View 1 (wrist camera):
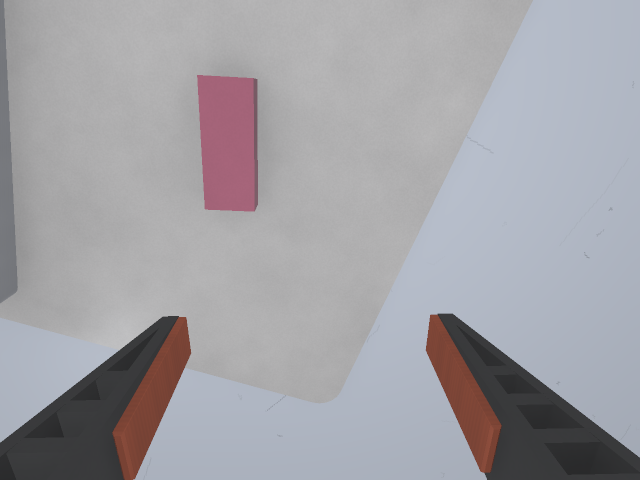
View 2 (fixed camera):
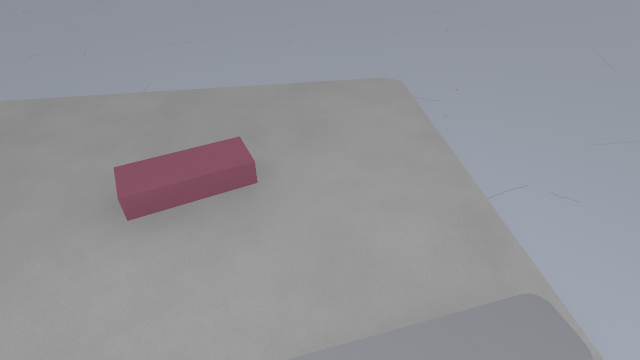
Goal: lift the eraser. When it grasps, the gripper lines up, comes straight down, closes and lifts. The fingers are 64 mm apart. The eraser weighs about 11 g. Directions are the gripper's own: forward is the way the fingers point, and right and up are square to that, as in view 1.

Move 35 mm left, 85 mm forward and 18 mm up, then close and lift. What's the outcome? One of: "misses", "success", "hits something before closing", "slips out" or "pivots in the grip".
success

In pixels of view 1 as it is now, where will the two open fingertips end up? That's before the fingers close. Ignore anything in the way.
(161, 192) and (302, 192)
